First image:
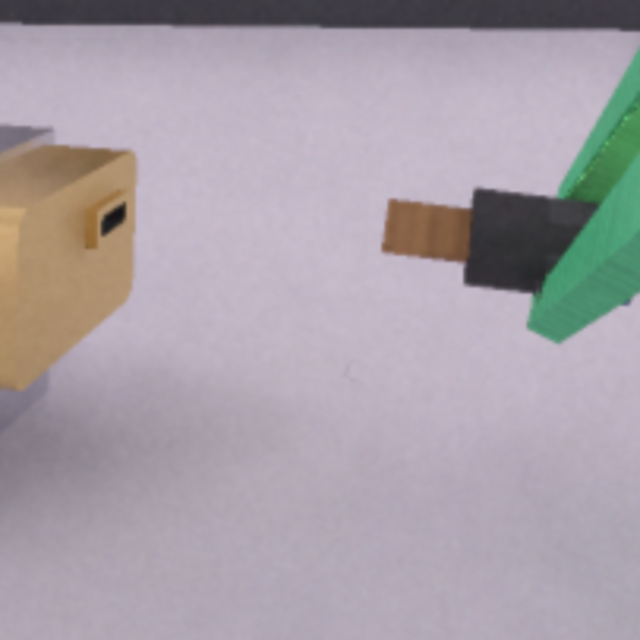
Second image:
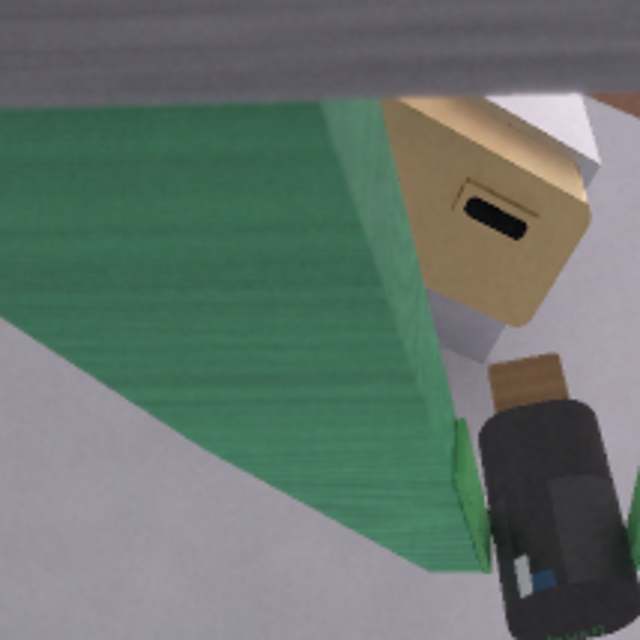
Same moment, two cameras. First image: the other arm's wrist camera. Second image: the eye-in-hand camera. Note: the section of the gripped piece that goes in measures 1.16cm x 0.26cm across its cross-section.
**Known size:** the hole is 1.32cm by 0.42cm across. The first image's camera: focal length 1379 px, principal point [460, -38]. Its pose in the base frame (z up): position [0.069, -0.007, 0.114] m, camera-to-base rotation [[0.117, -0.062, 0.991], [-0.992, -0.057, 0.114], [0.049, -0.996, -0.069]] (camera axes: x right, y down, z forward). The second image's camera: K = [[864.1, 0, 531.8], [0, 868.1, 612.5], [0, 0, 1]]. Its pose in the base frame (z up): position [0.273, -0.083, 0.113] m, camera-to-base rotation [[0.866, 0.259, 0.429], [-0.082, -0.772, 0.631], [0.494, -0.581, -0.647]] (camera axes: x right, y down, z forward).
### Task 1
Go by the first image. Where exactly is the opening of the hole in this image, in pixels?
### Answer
[113, 219]

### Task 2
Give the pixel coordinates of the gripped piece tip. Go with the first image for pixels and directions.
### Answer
[384, 225]

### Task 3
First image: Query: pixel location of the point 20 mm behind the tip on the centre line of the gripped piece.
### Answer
[490, 238]

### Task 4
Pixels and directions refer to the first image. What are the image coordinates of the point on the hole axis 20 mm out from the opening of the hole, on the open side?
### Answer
[215, 227]

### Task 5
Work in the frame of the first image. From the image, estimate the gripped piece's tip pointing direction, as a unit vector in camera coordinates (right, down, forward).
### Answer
[-0.99, -0.13, -0.02]

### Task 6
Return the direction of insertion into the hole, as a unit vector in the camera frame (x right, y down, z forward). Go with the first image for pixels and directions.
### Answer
[-0.99, -0.06, 0.11]

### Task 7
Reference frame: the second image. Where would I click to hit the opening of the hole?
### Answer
[496, 218]

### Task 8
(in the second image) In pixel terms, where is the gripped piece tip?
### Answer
[523, 364]

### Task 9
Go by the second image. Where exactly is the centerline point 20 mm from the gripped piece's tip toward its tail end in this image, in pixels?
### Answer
[543, 459]

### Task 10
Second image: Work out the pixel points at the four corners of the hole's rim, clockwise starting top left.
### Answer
[471, 193], [530, 224], [520, 242], [461, 212]

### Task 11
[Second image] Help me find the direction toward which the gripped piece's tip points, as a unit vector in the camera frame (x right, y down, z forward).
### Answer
[-0.15, -0.84, 0.52]

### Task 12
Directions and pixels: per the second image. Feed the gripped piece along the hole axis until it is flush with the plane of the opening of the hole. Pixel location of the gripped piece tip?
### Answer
[503, 205]

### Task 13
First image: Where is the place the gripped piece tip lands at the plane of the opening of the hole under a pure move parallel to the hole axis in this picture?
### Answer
[114, 203]

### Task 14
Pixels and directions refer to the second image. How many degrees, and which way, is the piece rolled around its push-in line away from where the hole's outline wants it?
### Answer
37° counterclockwise.

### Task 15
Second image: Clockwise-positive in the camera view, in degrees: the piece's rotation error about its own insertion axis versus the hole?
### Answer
-37°

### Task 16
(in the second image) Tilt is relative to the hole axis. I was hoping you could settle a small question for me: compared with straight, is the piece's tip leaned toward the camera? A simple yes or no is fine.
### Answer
Yes

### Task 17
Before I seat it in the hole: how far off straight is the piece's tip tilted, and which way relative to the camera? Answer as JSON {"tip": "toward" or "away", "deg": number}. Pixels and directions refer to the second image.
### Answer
{"tip": "toward", "deg": 8}

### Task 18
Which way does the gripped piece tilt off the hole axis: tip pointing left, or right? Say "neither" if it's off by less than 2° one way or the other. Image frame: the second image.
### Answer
Left

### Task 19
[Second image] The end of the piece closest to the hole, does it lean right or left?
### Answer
It leans left.

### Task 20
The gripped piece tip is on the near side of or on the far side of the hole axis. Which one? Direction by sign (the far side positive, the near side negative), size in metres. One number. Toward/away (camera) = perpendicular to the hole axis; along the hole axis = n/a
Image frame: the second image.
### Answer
-0.002

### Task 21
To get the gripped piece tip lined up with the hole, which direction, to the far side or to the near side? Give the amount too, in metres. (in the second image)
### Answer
Far side, 0.002 m

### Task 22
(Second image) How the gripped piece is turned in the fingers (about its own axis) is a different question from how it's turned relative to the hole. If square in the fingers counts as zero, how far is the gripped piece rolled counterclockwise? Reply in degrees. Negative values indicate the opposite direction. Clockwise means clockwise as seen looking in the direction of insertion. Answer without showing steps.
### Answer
4

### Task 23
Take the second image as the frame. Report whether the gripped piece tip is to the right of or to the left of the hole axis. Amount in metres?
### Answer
Right, 0.002 m

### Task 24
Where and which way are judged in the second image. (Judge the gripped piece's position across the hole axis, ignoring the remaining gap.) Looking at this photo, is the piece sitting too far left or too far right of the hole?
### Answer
It's sitting too far right.

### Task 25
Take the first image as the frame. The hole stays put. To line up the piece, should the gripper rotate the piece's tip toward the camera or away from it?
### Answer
Rotate the tip 8° away from the camera.
